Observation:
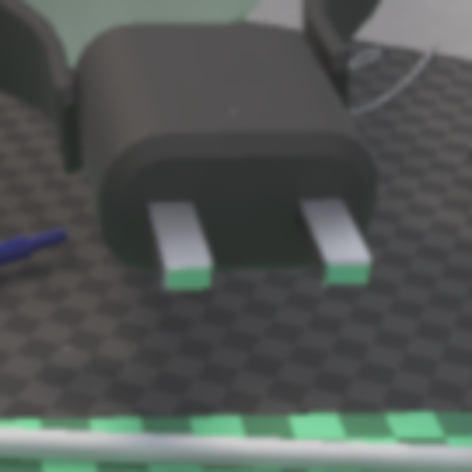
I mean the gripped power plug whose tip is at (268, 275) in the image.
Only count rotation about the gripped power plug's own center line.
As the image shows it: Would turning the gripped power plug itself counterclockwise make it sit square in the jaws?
Yes
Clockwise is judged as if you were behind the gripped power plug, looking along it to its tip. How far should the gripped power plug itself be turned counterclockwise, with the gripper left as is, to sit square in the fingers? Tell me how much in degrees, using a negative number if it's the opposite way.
-8
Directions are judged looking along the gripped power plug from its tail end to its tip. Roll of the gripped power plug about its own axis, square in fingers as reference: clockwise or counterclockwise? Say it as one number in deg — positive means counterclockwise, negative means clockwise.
8
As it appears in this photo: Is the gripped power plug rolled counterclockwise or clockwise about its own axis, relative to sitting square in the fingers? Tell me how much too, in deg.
Clockwise, 8 deg
